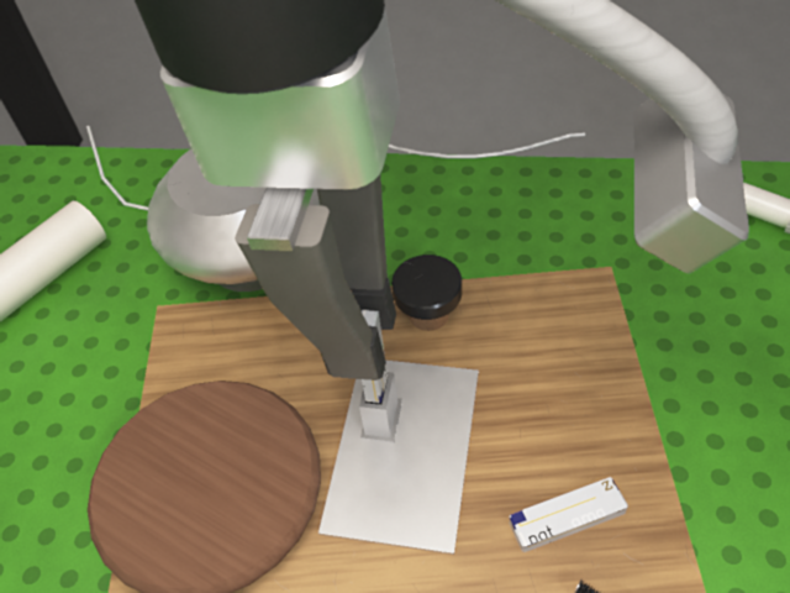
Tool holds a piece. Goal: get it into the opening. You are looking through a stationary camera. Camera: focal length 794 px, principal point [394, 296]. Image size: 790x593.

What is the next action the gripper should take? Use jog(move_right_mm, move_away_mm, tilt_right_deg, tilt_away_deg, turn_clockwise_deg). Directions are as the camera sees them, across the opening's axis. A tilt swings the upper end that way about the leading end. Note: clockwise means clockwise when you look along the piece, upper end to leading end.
jog(-0.2, -0.1, 0, 0, 0)
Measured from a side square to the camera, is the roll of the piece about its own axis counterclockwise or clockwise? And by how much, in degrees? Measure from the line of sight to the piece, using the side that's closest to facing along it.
Clockwise, 19°
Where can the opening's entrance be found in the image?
[376, 389]
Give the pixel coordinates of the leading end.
[377, 388]
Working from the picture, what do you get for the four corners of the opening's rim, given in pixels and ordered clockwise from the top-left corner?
[371, 374], [388, 376], [382, 405], [364, 403]
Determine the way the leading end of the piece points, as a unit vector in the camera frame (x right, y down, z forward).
[0.07, 0.62, 0.78]
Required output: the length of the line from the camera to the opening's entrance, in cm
38.2 cm
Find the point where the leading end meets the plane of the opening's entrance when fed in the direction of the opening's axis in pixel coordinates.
[377, 389]
